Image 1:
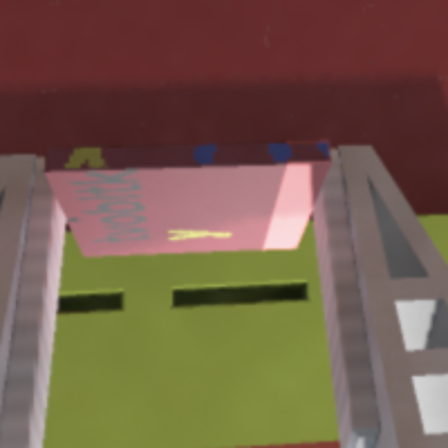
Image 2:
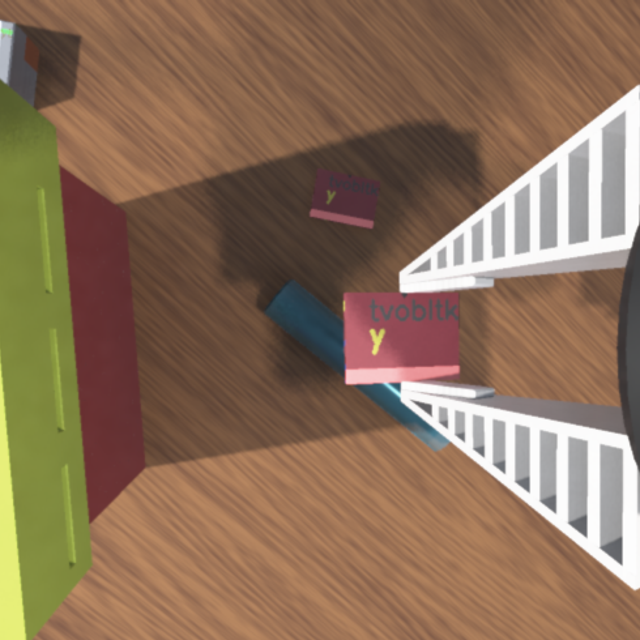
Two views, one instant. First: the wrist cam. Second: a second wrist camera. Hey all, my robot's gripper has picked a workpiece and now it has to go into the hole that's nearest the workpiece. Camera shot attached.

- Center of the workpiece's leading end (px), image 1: [191, 243]
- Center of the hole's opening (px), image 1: [240, 294]
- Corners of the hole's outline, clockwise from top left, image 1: [172, 288], [306, 281], [307, 299], [172, 306]
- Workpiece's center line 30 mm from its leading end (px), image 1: [190, 162]
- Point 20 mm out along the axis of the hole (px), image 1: [241, 283]
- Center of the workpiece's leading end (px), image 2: [344, 338]
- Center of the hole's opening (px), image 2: [56, 380]
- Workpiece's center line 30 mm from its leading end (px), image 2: [451, 336]
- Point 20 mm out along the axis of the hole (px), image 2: [141, 374]
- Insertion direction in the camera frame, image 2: [-0.99, 0.06, -0.14]
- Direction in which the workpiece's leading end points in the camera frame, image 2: [-0.97, 0.03, -0.23]
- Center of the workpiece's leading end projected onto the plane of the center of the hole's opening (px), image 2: [54, 355]
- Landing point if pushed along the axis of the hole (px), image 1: [207, 297]
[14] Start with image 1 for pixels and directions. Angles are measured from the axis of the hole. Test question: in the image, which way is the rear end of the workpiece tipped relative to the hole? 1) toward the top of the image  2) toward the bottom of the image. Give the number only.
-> 1
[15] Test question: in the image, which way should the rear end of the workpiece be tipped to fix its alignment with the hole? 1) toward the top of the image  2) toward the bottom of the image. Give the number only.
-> 2
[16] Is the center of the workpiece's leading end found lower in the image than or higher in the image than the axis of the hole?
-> Lower
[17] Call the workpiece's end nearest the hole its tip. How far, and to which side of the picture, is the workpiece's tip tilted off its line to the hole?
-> 2° to the left
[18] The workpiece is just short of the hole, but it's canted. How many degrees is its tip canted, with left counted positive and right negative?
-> +2°
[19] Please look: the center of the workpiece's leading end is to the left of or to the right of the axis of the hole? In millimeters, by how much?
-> Left, 6.1 mm
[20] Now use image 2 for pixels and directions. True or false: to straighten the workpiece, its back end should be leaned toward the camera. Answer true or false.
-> true
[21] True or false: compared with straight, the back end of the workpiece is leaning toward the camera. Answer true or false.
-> false
